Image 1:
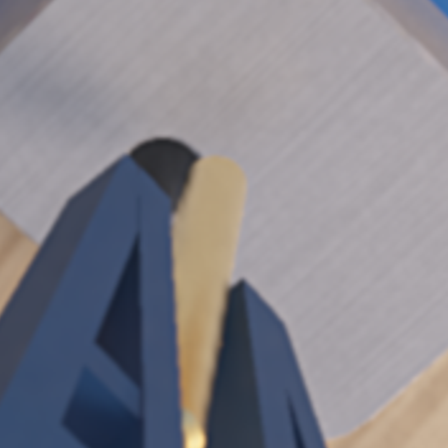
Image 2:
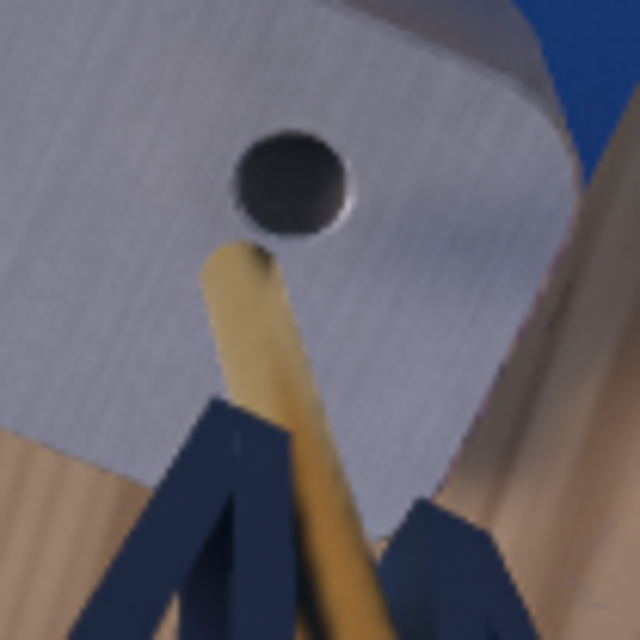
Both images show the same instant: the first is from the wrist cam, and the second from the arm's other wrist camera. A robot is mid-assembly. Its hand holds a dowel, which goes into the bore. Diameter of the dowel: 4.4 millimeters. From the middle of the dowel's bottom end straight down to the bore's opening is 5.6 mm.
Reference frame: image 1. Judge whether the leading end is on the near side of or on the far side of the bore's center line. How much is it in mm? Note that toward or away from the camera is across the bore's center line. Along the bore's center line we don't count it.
2 mm to the near side

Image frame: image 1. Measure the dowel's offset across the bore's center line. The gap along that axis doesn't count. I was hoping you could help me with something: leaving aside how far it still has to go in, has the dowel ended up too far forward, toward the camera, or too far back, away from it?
forward

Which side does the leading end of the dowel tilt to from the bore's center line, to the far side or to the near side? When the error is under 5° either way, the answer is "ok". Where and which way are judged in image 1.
far side

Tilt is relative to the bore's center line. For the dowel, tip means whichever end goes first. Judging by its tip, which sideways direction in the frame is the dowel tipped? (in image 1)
Right

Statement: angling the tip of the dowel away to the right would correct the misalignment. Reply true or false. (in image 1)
false
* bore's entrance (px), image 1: [162, 178]
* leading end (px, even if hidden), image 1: [216, 183]
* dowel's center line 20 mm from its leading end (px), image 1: [197, 264]
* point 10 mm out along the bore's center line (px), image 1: [163, 232]
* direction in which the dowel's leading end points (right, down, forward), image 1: [0.07, -0.22, 0.97]
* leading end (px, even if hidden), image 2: [239, 273]
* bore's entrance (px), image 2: [293, 188]
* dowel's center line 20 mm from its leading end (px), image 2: [290, 450]
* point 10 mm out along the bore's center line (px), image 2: [294, 246]
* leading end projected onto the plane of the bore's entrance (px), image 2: [240, 240]
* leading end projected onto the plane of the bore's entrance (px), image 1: [214, 154]
